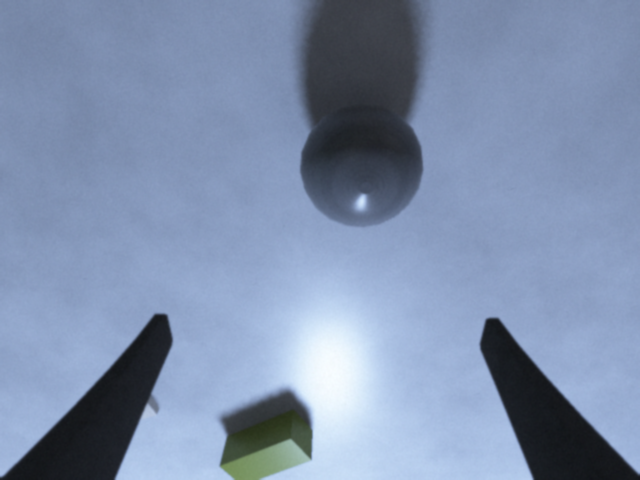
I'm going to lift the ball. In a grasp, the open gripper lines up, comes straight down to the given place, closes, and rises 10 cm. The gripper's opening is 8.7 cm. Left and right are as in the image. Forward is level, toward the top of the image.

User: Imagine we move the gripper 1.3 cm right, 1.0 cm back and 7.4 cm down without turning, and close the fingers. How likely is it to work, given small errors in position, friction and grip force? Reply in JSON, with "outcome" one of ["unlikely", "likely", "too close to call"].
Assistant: {"outcome": "unlikely"}
